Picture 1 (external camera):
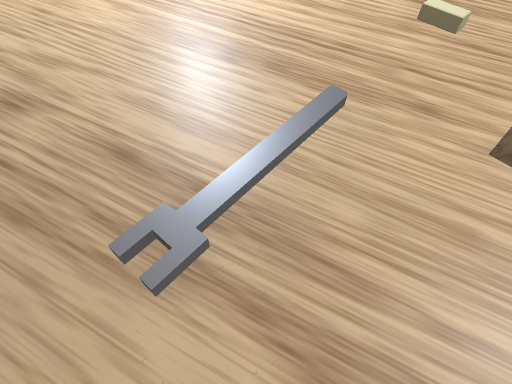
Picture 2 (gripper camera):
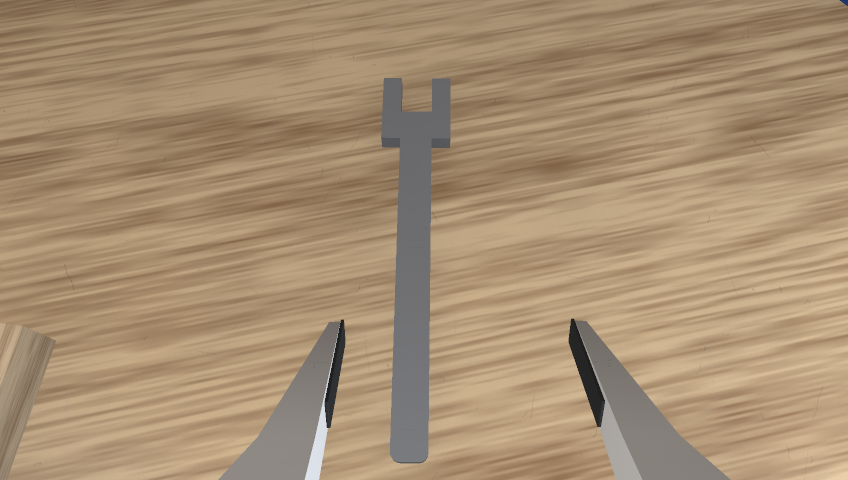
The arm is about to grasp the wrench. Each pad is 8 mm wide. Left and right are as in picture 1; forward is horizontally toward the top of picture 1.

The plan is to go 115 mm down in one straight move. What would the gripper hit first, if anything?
The table
